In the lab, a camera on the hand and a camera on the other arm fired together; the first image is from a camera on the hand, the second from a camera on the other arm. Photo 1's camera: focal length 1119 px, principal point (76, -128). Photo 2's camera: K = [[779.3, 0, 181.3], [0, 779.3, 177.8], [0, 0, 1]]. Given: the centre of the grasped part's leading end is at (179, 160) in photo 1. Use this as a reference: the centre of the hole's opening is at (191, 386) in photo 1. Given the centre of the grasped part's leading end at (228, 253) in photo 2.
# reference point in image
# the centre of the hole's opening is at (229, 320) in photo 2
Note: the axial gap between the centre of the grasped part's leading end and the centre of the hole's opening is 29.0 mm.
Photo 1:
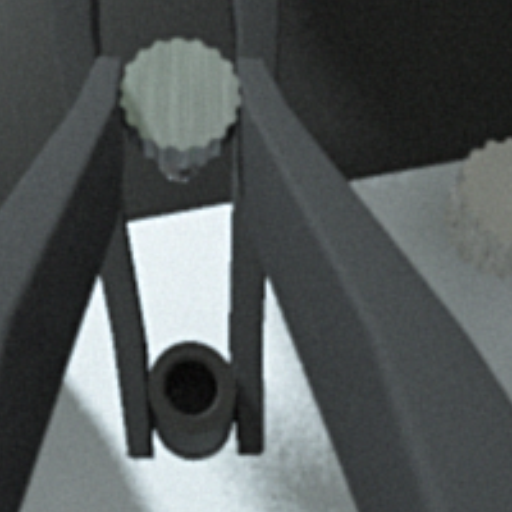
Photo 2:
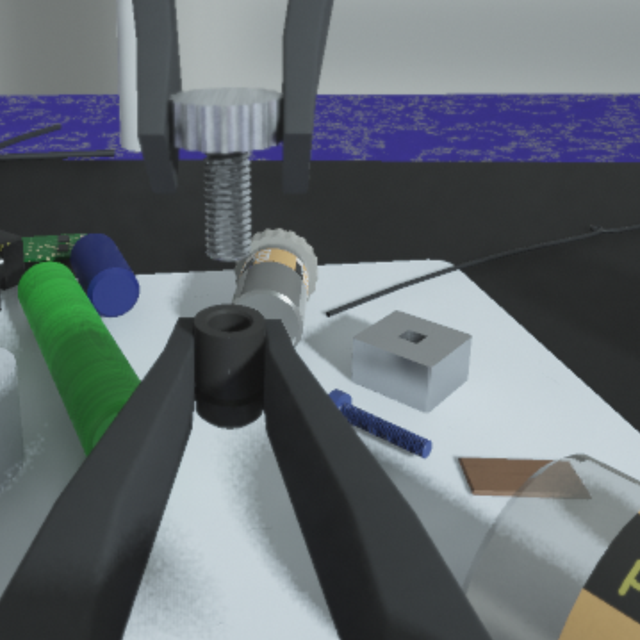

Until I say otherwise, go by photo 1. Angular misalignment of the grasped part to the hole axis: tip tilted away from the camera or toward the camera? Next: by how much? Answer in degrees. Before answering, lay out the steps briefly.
If it were straight, the grasped part would be seen about 24° from end-on
It's seen about 22° from end-on
Its back end leans 24 - 22 = 2° toward the camera, so its tip points away from the camera
=> 2 deg away
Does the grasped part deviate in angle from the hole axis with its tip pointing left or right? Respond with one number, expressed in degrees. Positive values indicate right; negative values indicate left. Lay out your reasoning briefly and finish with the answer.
Tip at (179, 160)
20 mm back along its center line: (179, 113)
If it were straight, that would be at (177, 108)
The difference has a component of 2.5 px right
At about 6.16 px/mm, that's 2.5 / 6.16 = 0.4 mm
Its back end leans asin(0.4 / 20) = 1° that way, so its tip points left
=> -1
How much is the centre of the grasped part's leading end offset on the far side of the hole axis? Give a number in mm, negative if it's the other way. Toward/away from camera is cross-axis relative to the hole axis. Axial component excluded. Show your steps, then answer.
Photo 1: tip at (179, 160), hole at (191, 386)
Photo 2: tip at (228, 253), hole at (229, 320)
Let g be the gap along the axis, d the offset away from photo 1's camera, and s the offset to the right in photo 1
s ≈ -0.9 mm
In photo 1 it looks 36.4 mm out along the axis: 0.24 g + 0.97 d + 0.01 s = 36.4
In photo 2 it looks 11.4 mm out along the axis: 0.88 g - 0.47 d + 0.02 s = 11.4
Solving: g = 29.2 mm, d = 30.3 mm
=> 30.3
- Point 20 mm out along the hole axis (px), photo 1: (190, 354)
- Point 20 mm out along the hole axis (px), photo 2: (229, 236)
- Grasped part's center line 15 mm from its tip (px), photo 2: (227, 170)
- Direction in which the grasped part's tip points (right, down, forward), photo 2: [0.03, 0.96, 0.26]
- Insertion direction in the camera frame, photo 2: [0.02, 0.95, 0.30]
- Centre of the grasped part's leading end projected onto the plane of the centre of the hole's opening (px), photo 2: (228, 398)
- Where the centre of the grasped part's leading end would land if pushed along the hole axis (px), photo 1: (181, 222)
